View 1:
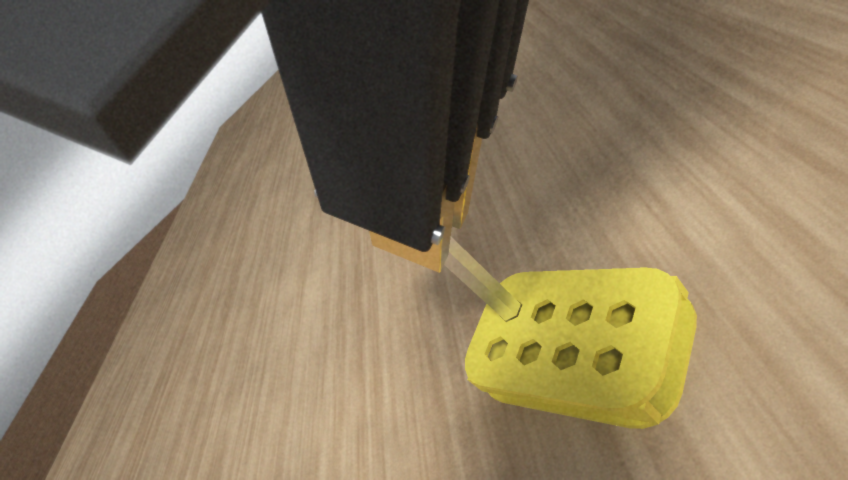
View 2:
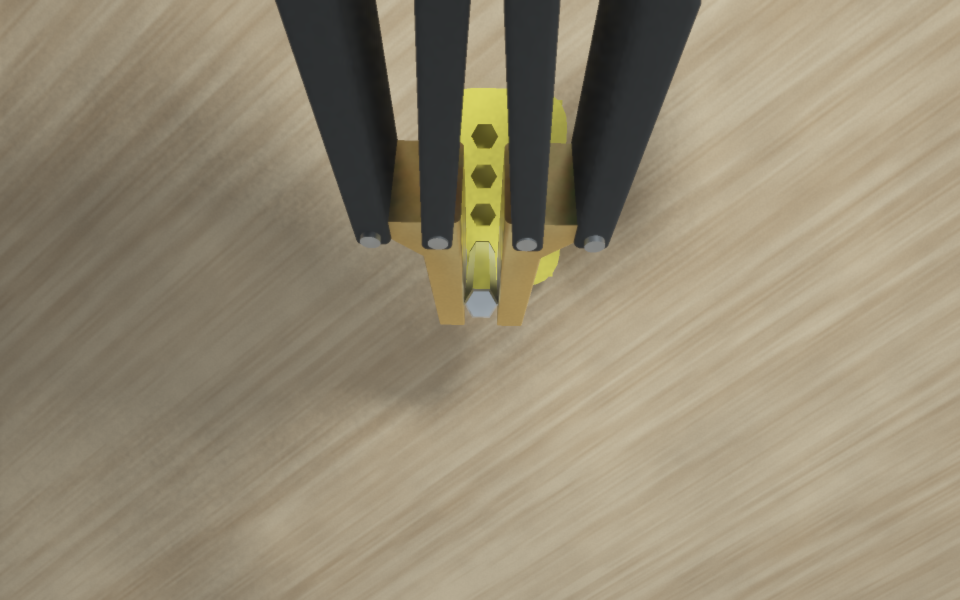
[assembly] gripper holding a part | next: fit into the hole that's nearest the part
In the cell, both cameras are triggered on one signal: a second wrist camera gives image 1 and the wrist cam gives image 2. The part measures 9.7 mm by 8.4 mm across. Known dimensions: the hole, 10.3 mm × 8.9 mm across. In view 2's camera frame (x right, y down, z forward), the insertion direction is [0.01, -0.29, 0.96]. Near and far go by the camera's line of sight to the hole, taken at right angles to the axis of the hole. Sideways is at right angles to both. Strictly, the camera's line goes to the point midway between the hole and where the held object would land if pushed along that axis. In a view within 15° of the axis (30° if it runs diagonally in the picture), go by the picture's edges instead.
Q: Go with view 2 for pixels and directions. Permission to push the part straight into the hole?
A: Yes. It's lined up and straight, so push it straight in.
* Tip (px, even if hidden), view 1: x=510, y=310
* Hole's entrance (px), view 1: x=510, y=310
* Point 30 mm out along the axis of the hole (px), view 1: x=462, y=265
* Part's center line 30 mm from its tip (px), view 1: x=462, y=264
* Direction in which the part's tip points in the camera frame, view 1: [0.64, 0.59, 0.49]
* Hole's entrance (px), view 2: x=482, y=252
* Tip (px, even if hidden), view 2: x=482, y=252
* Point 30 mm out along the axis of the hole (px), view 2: x=481, y=270
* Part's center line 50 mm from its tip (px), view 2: x=481, y=286
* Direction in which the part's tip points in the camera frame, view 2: [0.01, -0.29, 0.96]
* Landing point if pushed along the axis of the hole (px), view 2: x=482, y=252
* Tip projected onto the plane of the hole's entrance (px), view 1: x=510, y=310
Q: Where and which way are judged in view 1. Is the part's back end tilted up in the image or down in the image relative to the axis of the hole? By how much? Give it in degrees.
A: 0°
